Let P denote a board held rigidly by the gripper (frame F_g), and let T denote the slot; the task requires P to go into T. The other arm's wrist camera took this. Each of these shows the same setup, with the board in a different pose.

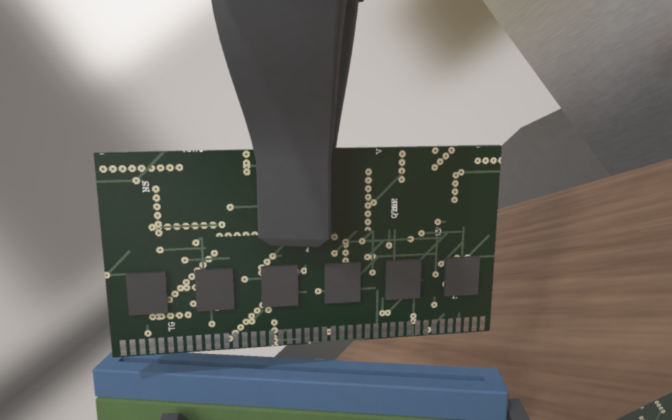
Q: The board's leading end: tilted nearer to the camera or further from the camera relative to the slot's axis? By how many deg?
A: 0°

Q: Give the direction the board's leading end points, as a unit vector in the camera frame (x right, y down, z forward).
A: [0.00, 0.98, 0.21]

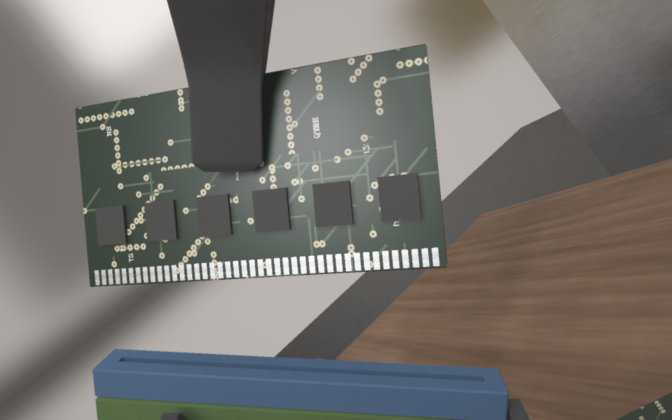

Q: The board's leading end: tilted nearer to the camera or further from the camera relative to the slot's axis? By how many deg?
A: nearer, 13°

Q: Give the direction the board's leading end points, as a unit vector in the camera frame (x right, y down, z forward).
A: [0.09, 1.00, -0.02]

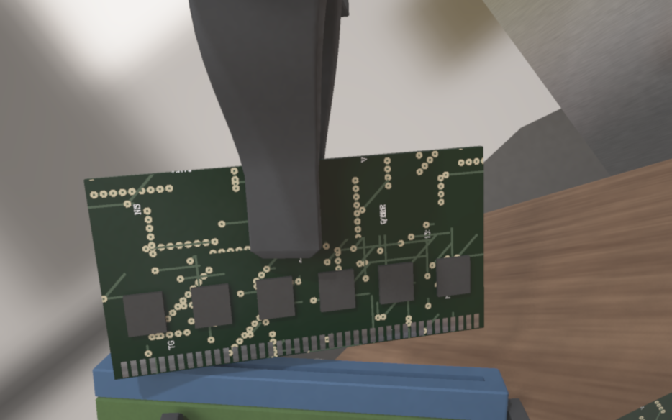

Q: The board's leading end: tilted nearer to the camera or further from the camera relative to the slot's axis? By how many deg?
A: 0°

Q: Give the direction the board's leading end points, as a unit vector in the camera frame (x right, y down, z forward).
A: [0.06, 0.98, 0.20]
